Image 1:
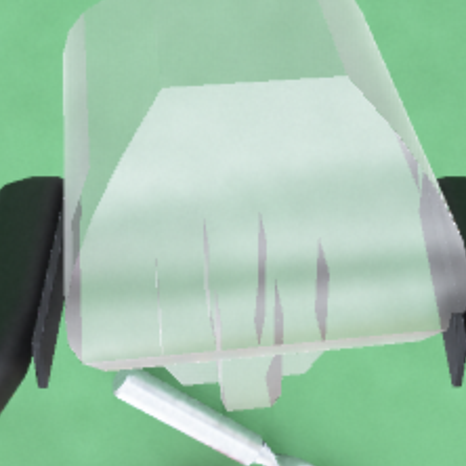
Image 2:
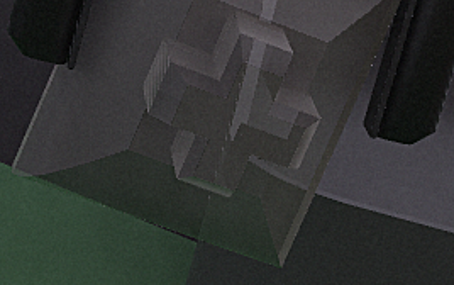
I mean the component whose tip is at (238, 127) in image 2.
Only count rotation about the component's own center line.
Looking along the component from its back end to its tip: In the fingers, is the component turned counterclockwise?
yes
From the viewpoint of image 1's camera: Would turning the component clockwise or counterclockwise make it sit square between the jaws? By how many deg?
clockwise, 8°
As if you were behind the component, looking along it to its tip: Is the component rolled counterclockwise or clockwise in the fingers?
counterclockwise
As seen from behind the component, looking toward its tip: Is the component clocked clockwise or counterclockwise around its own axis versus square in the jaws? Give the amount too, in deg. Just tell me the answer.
counterclockwise, 8°
